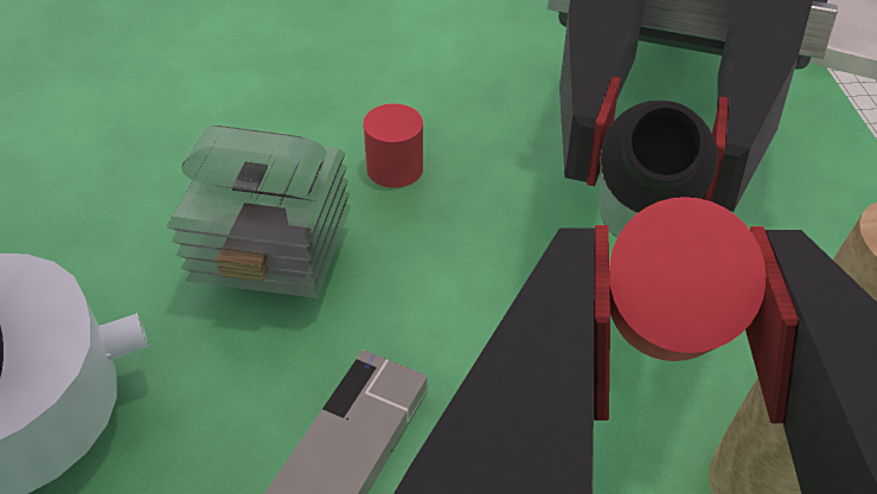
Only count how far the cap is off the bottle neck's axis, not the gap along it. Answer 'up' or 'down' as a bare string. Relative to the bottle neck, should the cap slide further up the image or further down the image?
up
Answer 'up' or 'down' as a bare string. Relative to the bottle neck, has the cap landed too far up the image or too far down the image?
down
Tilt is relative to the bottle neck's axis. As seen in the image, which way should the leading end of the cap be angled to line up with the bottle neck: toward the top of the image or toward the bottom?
top
